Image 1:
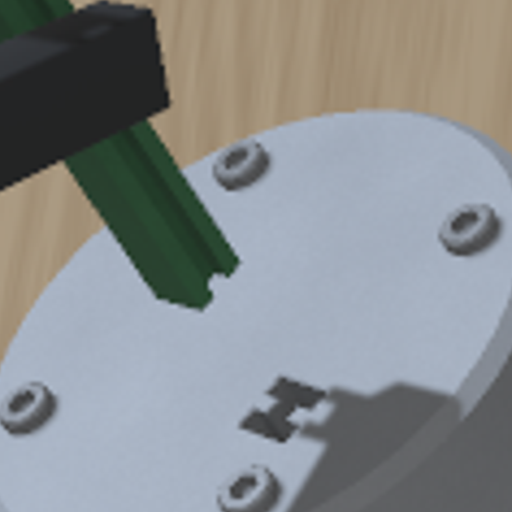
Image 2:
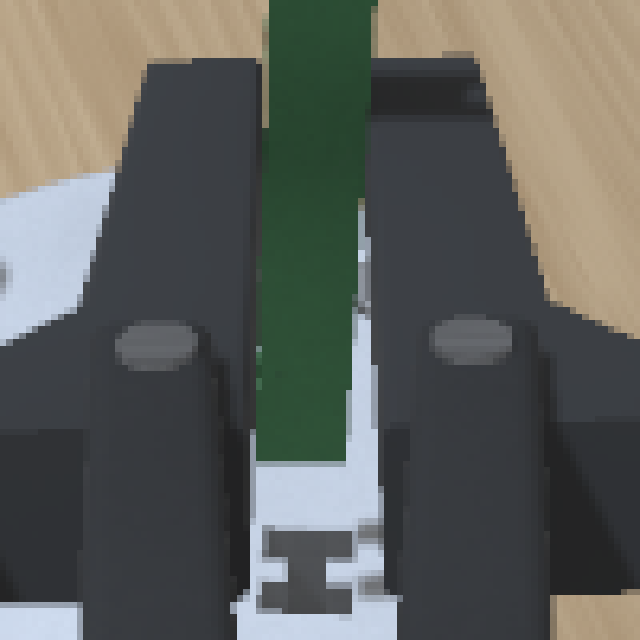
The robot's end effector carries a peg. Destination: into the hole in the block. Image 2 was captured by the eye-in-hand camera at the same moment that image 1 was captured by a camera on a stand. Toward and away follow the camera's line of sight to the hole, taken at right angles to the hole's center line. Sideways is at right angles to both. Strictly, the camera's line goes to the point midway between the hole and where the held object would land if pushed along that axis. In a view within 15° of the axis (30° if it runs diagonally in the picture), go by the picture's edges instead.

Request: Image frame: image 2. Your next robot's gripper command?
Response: Tilt the peg's back end 2.0° left, pivoting on its leading end. Turn it 3.4° clockwise, as seen from its back end. Shift the peg 0.8 mm towards the camera. Then slide it straight in.
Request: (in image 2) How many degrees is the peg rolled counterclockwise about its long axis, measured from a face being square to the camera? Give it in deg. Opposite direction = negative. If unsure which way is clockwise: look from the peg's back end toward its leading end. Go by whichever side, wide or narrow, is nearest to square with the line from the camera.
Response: 2.4
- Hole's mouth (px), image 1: (282, 408)
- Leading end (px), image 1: (199, 280)
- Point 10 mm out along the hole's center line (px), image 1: (240, 348)
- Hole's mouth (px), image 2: (307, 569)
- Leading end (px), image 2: (300, 423)
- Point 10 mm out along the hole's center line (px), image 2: (307, 502)
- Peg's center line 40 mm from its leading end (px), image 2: (316, 94)
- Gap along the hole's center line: 20.0 mm
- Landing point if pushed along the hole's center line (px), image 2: (302, 561)
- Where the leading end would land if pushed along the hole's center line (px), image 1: (283, 402)
